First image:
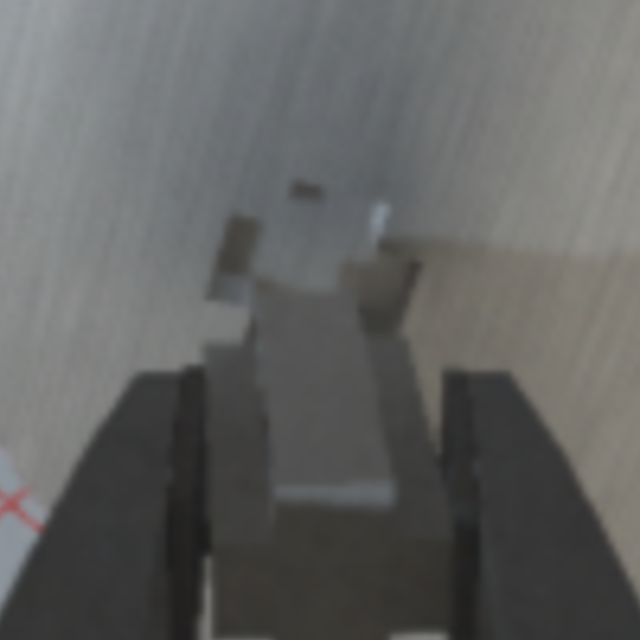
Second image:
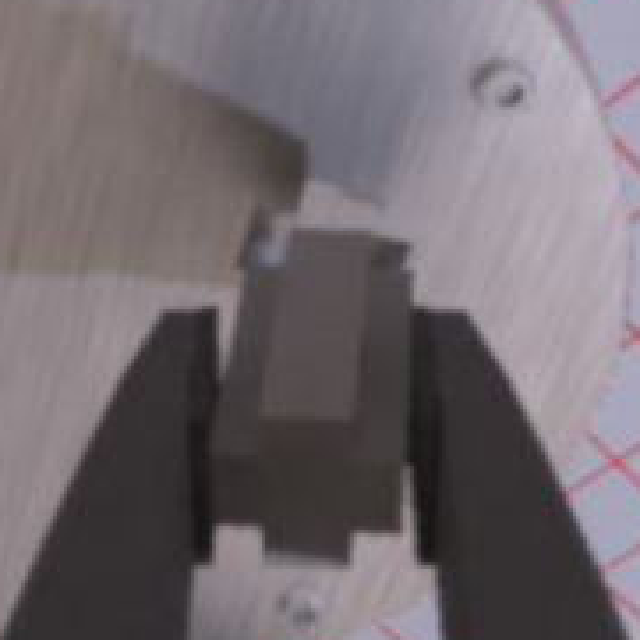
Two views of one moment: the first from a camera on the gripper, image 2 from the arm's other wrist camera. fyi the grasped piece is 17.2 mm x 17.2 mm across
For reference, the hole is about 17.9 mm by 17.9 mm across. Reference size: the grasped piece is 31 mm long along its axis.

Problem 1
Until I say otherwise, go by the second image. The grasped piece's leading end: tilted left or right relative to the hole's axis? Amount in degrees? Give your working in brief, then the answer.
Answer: Leading end at (330, 300)
30 mm back along its center line: (306, 491)
If it were straight, that would be at (327, 493)
The difference has a component of 21.5 px left
At about 11.36 px/mm, that's 21.5 / 11.36 = 1.9 mm
Its rear end leans asin(1.9 / 30) = 4° that way, so its leading end points right
So: Right, 4 degrees
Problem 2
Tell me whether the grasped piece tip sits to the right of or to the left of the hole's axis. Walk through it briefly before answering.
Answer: Leading end at (330, 300), hole at (323, 256)
Gap along the axis ≈ 13.2 mm
Pushed straight in, it lands at (330, 231)
Its miss has a component of 7.0 px right
Scale that way ≈ 9.09 px/mm
Offset = 7.0 / 9.09 = 0.8 mm
So: Right
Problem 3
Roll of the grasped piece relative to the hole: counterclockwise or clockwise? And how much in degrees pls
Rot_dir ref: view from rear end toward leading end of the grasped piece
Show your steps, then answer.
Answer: Across its leading end, its midline runs from (247, 296) to (413, 303)
Matched to the hole, that would run from (249, 277) to (409, 322)
So it's rolled about 16° counterclockwise
So: Counterclockwise, 16 degrees
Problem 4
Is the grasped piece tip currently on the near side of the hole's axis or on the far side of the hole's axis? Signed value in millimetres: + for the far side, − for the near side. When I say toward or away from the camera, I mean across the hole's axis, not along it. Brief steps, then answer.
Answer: The second image: leading end at (330, 300), hole at (323, 256)
The first image: leading end at (304, 382), hole at (313, 280)
Let g be the gap along the axis, d the offset away from the second image's camera, and s the offset to the right in the second image
s ≈ 0.8 mm
In the second image it looks 4.5 mm out along the axis: 0.54 g + 0.84 d = 4.5
In the first image it looks 8.5 mm out along the axis: 0.43 g - 0.9 d - 0.02 s = 8.5
Solving: g = 13.2 mm, d = -3.1 mm
So: -3.1
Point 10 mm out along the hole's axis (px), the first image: (314, 331)
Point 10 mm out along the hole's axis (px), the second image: (322, 308)
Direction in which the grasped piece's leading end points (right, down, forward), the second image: [0.08, -0.55, 0.83]
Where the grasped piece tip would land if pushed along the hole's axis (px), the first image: (304, 312)
